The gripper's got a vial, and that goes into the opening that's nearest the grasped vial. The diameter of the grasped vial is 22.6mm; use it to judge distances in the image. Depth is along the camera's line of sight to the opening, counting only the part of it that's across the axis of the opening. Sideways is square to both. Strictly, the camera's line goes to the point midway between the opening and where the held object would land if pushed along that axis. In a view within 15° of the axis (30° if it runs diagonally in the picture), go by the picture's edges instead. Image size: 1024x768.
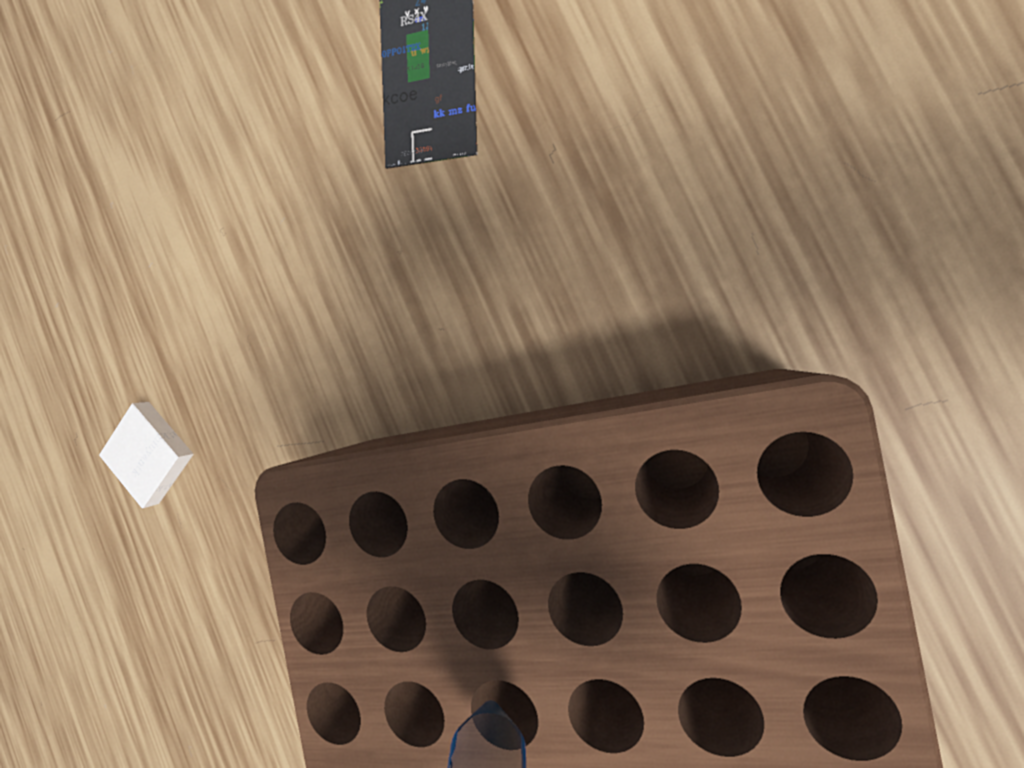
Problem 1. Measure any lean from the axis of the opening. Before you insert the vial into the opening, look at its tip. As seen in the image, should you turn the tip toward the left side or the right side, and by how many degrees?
The right side, 15 degrees
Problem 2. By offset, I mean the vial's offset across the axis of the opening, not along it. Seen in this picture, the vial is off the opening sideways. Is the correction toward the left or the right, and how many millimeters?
Toward the right, 5.0 mm
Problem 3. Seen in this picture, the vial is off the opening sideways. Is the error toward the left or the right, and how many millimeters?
Toward the left, 5.0 mm
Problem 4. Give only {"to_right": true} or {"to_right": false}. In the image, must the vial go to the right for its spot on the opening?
{"to_right": true}
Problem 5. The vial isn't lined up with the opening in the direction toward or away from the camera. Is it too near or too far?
Too near
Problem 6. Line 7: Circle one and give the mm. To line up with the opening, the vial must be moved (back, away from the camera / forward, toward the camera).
Back, away from the camera, 5.0 mm
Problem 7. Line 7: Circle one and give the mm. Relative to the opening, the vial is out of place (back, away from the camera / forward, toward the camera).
Forward, toward the camera, 5.0 mm
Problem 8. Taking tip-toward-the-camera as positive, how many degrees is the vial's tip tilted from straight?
-10 degrees
